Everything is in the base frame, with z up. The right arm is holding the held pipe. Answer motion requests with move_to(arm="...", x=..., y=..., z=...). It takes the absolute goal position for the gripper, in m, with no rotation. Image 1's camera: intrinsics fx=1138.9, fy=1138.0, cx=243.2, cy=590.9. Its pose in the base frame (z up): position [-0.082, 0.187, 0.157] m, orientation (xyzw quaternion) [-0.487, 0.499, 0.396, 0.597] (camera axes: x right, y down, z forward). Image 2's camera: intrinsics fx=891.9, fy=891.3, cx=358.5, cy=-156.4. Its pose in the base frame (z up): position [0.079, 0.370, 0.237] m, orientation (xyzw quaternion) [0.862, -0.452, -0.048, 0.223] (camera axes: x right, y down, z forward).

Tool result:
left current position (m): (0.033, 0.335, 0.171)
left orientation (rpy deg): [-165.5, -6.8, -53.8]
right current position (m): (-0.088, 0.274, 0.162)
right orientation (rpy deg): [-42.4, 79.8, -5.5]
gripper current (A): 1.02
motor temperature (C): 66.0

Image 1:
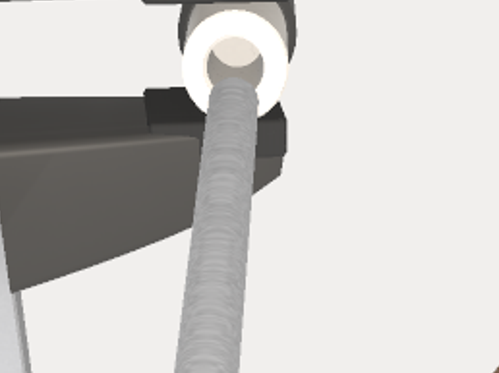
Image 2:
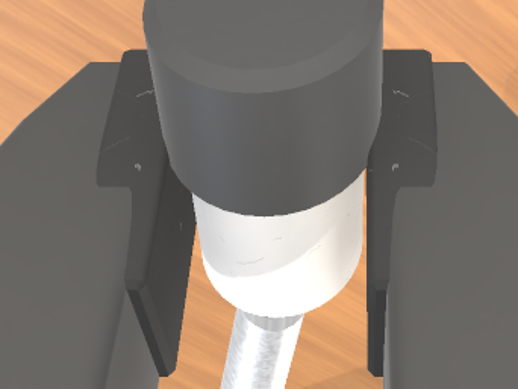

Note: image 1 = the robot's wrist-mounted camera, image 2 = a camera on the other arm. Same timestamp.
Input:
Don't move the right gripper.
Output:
move_to(arm="right", x=-0.088, y=0.274, z=0.162)
